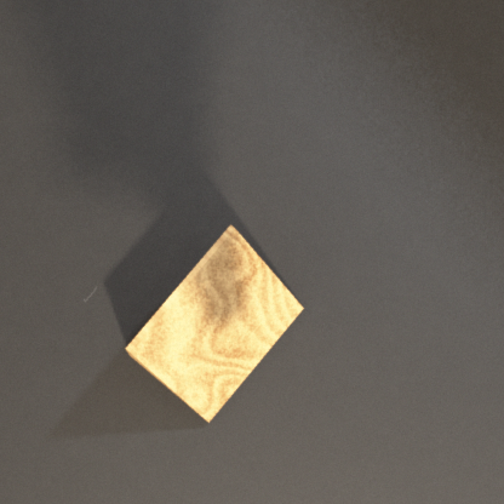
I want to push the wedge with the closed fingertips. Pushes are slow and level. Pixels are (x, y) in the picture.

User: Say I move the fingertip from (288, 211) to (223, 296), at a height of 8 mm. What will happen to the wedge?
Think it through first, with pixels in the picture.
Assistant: In the picture, it goes mostly down.
The center of mass is at (206, 319).
The push's line passes through the center of mass.
Pushing down, through the center of mass, slides it with almost no turn.
Answer: It slides along with almost no turn.
